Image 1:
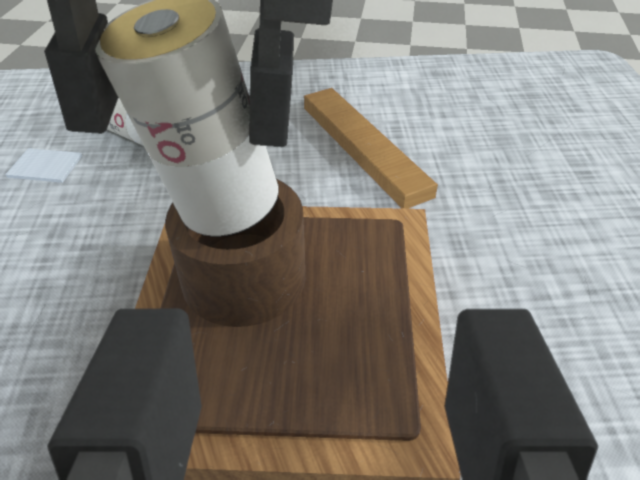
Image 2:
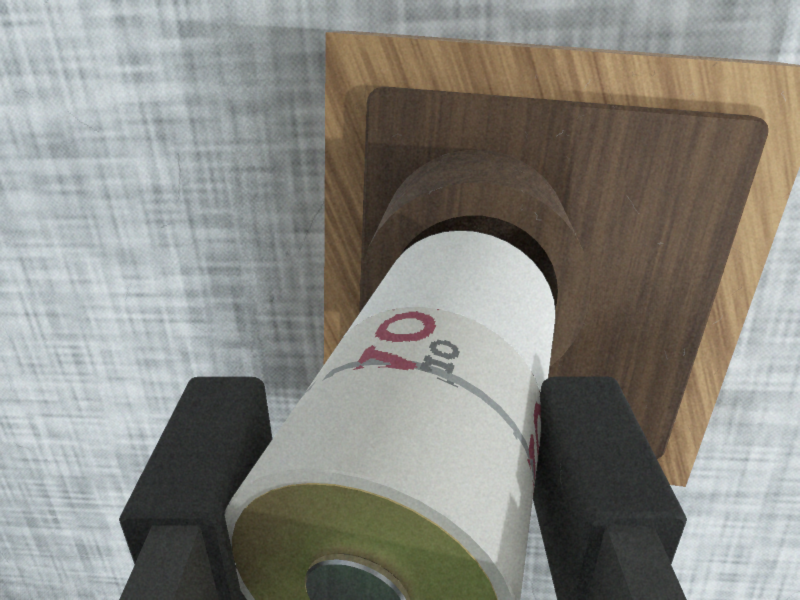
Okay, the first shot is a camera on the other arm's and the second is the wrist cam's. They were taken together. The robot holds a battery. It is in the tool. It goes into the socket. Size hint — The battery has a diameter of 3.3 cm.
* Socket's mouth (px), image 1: [234, 214]
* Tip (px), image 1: [229, 198]
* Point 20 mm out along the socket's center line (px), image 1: [227, 166]
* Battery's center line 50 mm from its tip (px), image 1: [173, 64]
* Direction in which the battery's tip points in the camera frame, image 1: [0.17, 0.65, 0.74]
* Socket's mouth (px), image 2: [472, 295]
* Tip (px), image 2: [466, 310]
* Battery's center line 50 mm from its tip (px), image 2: [389, 510]
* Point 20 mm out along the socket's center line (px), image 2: [471, 344]
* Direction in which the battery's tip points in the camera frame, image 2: [0.28, -0.47, 0.84]
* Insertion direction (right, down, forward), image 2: [0.11, -0.43, 0.90]
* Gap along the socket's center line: 7.0 mm
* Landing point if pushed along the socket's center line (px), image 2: [466, 295]
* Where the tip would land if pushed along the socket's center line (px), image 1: [231, 214]
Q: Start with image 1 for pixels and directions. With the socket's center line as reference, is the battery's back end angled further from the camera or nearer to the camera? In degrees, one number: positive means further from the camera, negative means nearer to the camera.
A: -2
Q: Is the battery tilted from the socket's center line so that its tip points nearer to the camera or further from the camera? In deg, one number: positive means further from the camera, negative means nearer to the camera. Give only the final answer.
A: +2
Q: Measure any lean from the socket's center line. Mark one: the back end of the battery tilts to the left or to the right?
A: left
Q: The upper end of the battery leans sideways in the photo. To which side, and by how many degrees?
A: Left, 10°
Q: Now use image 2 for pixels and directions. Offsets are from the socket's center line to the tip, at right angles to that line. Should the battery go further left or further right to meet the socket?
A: right
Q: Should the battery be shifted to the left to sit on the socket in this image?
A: No
